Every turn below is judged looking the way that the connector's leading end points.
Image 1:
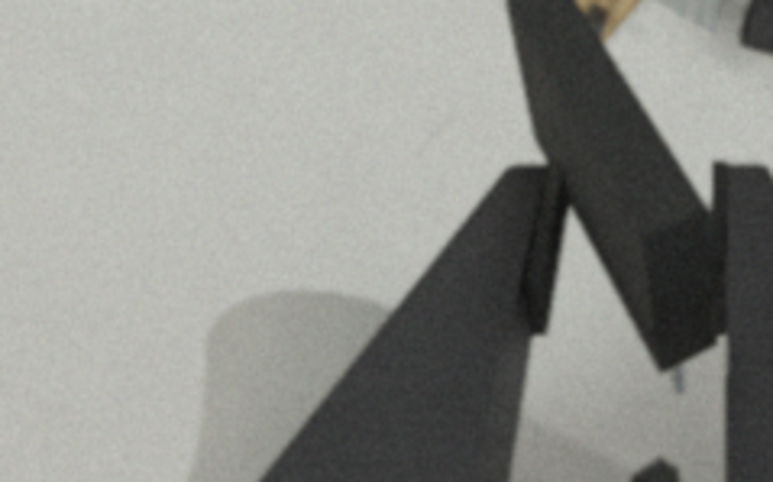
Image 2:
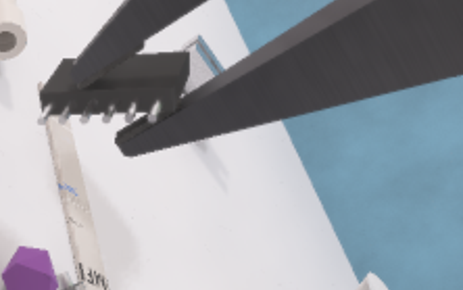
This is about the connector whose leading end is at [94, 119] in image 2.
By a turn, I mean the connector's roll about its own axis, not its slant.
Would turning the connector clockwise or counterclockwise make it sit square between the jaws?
clockwise
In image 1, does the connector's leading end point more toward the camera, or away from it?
away
